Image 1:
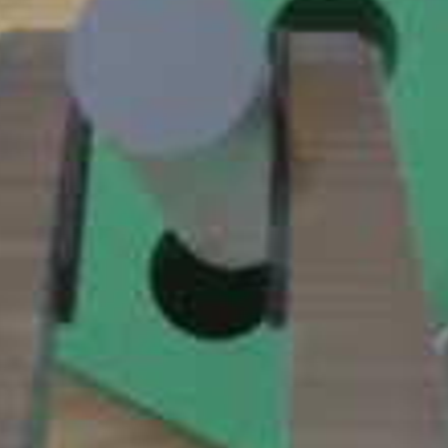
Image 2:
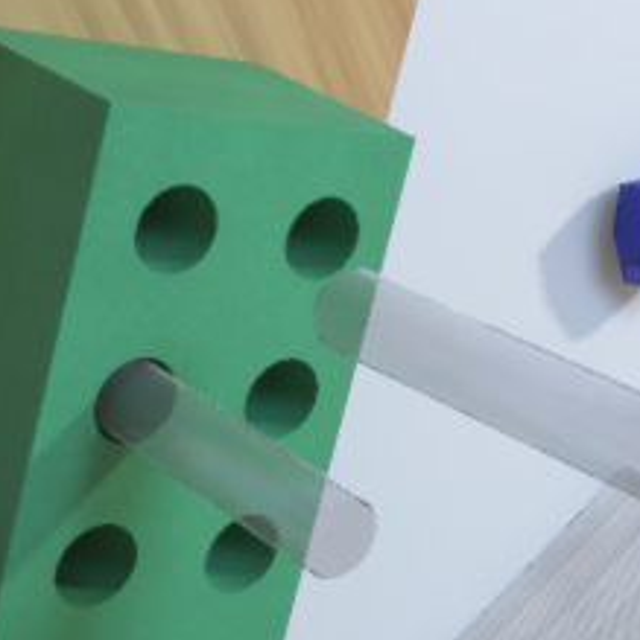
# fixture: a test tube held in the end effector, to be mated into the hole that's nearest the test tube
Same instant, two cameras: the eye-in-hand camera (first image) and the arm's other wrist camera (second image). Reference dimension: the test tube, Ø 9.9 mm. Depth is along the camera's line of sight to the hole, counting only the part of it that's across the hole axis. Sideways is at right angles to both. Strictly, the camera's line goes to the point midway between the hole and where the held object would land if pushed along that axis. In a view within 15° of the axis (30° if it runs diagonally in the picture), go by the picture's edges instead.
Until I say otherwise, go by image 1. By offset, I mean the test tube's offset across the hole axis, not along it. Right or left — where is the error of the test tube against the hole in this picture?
Right
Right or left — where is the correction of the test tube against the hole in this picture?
Left
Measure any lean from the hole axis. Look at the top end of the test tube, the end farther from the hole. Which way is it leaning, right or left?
Left
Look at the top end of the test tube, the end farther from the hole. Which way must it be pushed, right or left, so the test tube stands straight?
Right
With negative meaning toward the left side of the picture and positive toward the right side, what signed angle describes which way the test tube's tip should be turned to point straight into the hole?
-4.6°
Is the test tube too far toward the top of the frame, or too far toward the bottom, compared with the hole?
Too far toward the top
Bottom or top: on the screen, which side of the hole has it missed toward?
top
